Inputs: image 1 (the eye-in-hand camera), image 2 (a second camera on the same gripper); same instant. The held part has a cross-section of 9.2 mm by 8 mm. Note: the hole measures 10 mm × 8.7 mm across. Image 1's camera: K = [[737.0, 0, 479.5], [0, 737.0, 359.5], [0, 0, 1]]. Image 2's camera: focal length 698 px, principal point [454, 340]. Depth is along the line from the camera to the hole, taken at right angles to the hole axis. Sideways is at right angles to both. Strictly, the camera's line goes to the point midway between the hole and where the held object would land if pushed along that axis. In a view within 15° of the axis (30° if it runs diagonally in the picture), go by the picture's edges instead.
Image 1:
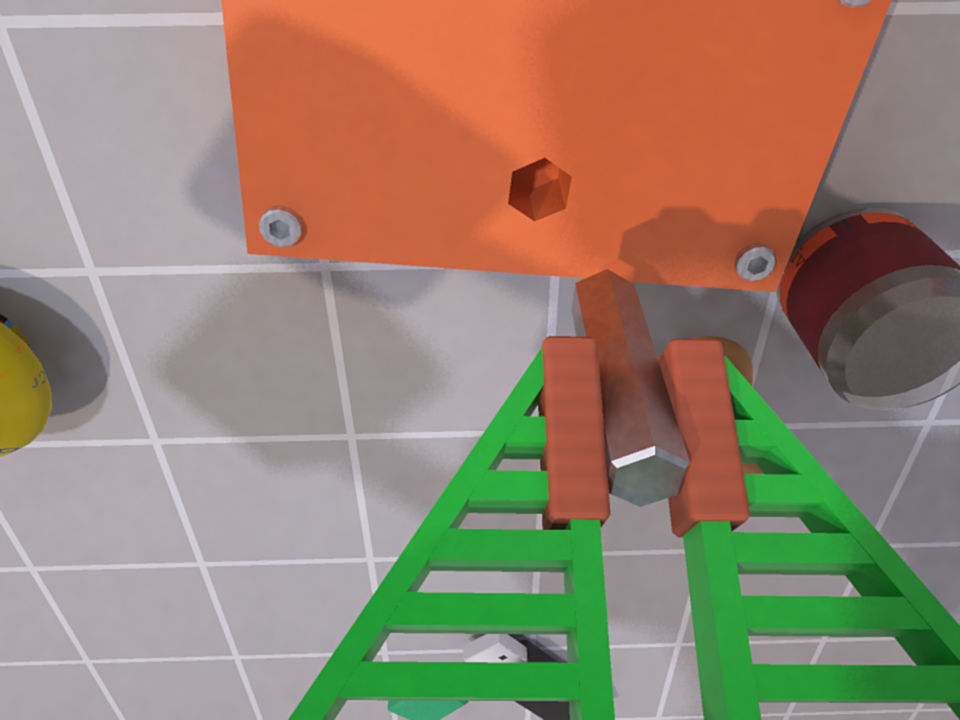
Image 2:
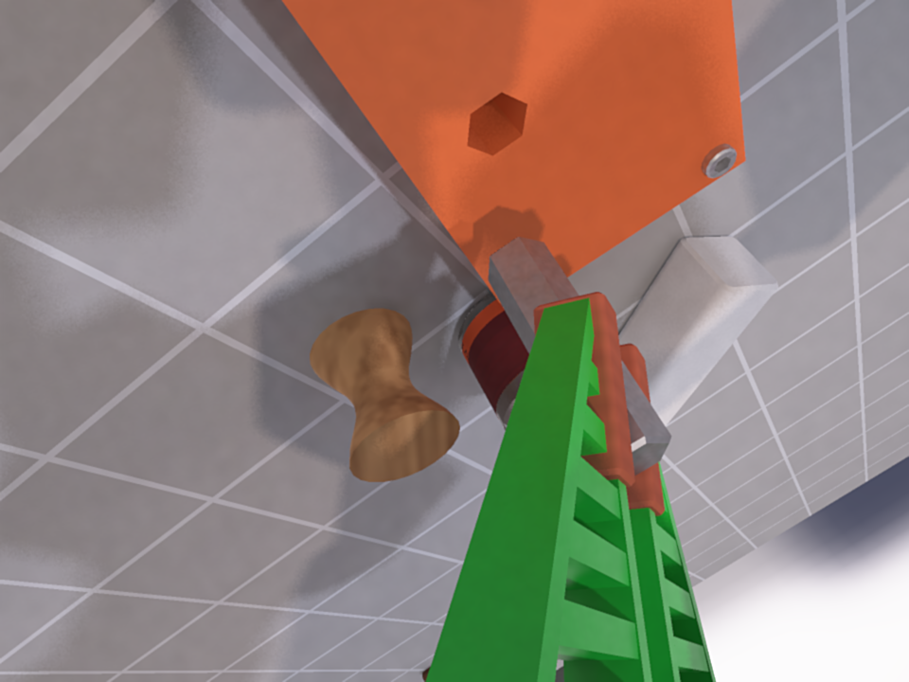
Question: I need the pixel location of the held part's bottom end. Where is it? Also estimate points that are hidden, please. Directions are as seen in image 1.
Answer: [601, 295]

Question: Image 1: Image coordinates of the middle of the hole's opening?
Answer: [539, 190]

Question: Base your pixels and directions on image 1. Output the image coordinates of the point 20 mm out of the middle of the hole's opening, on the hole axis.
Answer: [554, 258]

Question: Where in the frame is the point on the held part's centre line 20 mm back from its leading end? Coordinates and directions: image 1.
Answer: [625, 392]

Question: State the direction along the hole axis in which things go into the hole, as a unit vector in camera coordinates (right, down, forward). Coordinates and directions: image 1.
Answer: [-0.03, -0.60, 0.80]

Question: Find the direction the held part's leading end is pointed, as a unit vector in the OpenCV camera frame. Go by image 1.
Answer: [-0.01, -0.63, 0.77]

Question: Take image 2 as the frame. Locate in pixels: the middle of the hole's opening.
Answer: [497, 125]

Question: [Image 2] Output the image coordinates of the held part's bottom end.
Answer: [514, 258]

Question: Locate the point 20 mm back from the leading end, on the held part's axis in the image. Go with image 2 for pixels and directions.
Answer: [580, 368]

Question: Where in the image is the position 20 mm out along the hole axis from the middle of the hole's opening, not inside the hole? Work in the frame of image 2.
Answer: [567, 214]

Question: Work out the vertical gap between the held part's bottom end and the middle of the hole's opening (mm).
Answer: 14

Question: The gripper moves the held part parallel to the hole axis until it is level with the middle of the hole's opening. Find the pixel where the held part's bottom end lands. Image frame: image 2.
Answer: [471, 195]

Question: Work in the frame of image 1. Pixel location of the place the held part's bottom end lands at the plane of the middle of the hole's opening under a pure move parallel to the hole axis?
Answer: [586, 244]

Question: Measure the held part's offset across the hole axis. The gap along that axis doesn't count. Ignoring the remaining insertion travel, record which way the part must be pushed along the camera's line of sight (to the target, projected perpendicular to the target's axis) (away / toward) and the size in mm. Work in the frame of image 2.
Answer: Toward, 8 mm

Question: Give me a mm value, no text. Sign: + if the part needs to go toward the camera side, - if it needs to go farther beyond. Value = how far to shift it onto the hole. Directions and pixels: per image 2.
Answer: 8

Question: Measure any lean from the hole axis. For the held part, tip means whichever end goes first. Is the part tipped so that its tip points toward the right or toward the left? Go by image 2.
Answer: Its tip points toward the right.

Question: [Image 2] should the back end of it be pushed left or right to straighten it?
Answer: right

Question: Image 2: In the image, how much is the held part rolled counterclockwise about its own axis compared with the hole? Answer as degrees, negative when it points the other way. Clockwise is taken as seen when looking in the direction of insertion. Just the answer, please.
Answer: 4

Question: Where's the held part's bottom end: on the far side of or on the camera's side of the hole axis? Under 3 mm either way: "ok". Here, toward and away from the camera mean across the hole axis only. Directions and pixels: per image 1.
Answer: Far side

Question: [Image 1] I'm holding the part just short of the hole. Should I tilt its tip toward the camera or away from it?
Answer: Away from the camera.
